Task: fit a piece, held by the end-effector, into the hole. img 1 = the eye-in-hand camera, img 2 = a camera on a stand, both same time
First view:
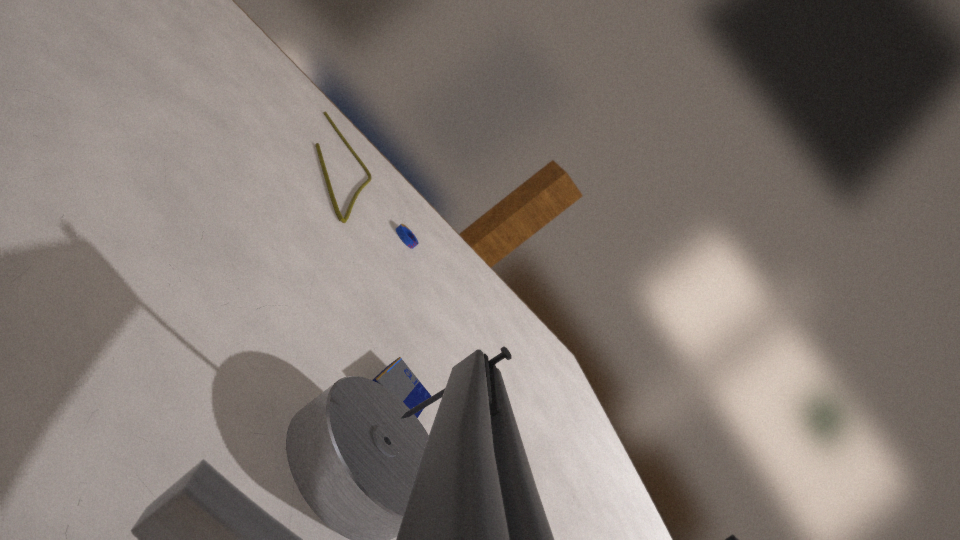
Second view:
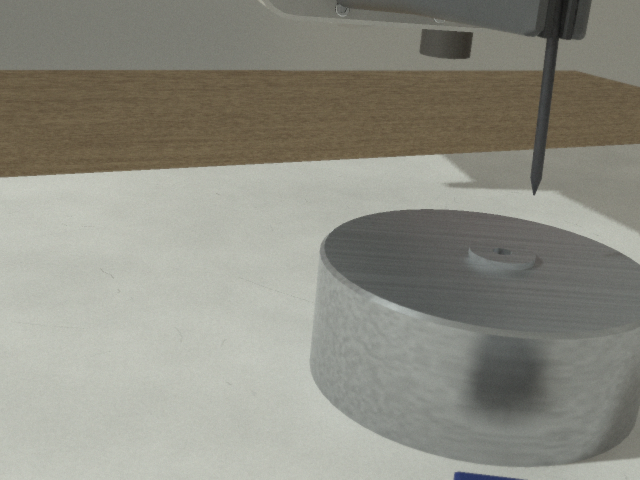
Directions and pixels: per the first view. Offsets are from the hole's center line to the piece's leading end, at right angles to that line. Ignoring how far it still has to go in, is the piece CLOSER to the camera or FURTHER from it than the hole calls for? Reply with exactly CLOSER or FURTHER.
CLOSER
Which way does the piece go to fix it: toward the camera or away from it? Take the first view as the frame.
Away from the camera, 2.0 mm.
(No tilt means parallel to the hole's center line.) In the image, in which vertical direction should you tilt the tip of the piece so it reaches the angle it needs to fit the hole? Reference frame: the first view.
Down
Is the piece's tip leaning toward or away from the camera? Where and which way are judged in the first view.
It's leaning away from the camera.
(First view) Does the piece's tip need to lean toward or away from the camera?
It needs to lean toward the camera.
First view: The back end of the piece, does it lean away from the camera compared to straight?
No
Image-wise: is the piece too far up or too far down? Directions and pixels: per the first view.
Too far up
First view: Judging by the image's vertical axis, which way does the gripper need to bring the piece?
Down
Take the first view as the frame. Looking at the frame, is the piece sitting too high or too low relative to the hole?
Too high
